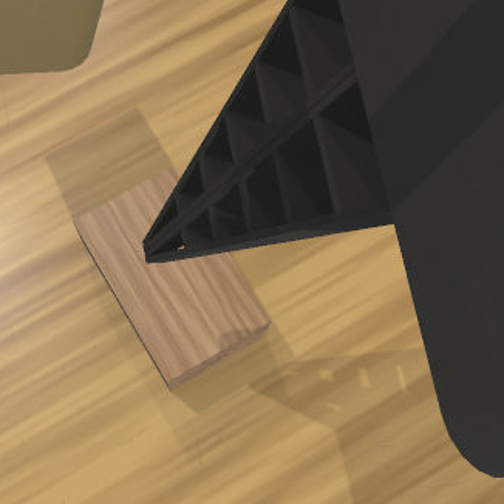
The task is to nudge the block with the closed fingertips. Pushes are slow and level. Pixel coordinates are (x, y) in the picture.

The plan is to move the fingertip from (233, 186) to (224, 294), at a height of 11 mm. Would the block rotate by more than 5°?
Yes.
